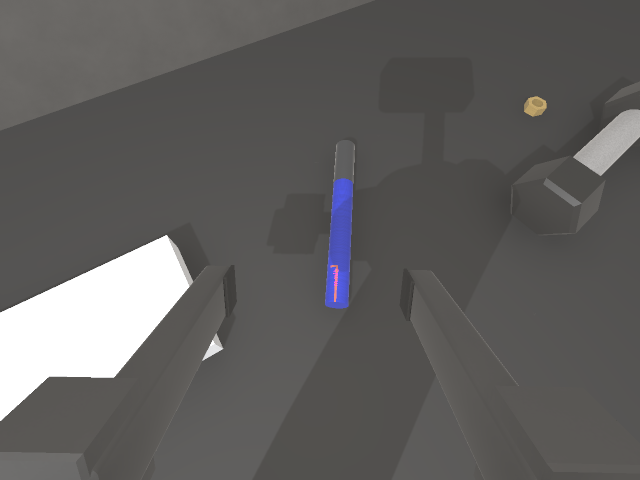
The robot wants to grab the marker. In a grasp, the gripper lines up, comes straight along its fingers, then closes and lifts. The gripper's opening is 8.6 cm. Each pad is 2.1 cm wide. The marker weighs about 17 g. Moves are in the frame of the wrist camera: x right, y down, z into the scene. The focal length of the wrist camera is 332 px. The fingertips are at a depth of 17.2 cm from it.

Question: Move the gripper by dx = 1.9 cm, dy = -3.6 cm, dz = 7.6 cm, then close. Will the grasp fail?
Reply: No.

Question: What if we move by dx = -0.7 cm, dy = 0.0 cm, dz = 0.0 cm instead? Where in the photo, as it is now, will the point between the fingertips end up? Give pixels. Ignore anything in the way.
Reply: (305, 285)

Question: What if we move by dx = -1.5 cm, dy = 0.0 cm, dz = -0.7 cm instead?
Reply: (287, 287)

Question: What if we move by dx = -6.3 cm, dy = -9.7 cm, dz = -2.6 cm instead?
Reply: (176, 73)

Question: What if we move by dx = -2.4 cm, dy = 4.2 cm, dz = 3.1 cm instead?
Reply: (279, 347)
